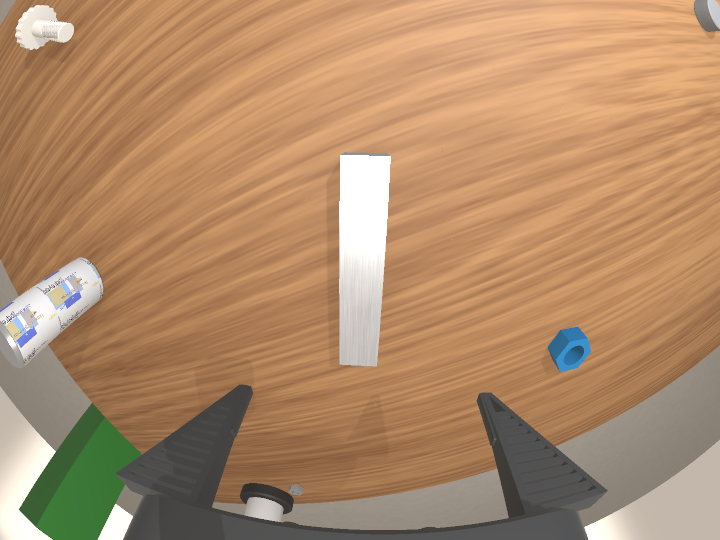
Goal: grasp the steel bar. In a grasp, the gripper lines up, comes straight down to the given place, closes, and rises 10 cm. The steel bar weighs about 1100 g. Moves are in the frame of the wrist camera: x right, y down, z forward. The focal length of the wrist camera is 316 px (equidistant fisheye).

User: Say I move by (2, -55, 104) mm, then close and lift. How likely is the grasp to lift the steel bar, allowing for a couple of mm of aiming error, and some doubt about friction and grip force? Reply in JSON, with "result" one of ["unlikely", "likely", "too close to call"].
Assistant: {"result": "likely"}
